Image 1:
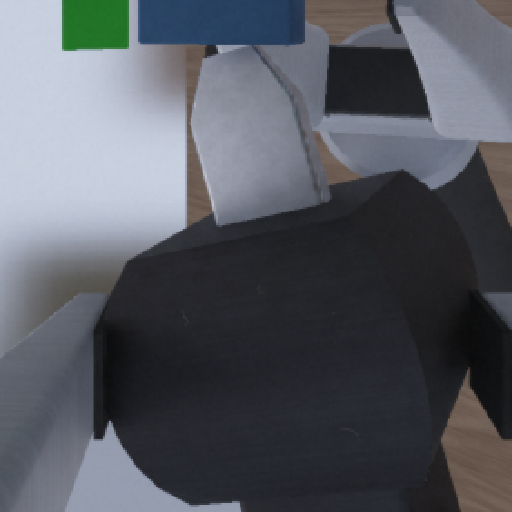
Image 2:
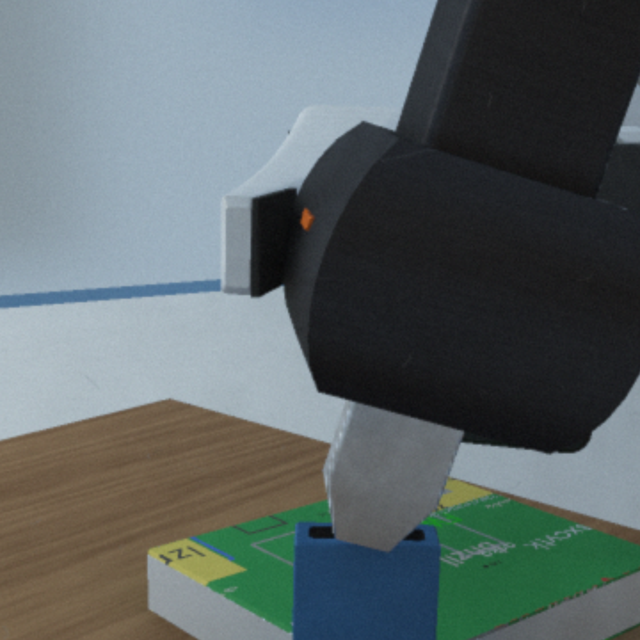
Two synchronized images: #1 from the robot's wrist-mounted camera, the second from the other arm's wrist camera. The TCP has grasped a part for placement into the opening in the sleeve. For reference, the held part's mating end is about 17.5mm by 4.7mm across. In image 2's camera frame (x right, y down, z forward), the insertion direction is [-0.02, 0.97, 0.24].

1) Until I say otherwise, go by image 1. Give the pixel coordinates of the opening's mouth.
[222, 44]
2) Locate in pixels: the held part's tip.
[230, 51]
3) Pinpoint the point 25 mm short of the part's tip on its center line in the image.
[274, 215]
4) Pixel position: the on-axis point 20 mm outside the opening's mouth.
[222, 185]
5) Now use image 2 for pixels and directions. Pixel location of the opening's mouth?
[366, 533]
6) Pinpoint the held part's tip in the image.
[361, 542]
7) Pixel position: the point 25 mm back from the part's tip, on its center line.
[414, 387]
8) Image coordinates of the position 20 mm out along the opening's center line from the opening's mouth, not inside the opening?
[371, 408]
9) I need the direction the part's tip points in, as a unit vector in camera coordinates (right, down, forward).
[-0.30, 0.93, 0.23]
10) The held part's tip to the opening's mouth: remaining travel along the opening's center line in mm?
1.3 mm
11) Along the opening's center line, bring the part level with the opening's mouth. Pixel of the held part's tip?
[361, 551]
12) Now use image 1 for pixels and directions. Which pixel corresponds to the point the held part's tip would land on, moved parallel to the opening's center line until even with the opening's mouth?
[230, 42]
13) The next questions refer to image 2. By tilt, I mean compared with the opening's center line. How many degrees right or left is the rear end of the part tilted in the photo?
16° right.
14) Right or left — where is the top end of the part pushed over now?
It is pushed over to the right.
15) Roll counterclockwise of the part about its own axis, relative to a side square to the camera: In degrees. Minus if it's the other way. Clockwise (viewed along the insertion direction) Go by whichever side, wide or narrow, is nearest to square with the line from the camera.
15
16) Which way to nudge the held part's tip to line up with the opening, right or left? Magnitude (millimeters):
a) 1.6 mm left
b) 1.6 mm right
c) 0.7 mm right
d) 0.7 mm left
c
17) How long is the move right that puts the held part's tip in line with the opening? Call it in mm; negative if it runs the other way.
0.7
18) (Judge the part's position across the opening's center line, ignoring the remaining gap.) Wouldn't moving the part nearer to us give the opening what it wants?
No
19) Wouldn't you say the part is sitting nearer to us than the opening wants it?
Yes
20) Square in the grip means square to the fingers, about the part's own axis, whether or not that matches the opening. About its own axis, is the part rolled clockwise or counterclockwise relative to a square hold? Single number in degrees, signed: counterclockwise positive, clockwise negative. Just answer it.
23
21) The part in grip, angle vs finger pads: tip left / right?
left
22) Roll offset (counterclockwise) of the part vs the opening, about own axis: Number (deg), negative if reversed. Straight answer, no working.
7
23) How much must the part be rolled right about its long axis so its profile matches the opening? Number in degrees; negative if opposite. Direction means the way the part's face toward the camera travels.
-7
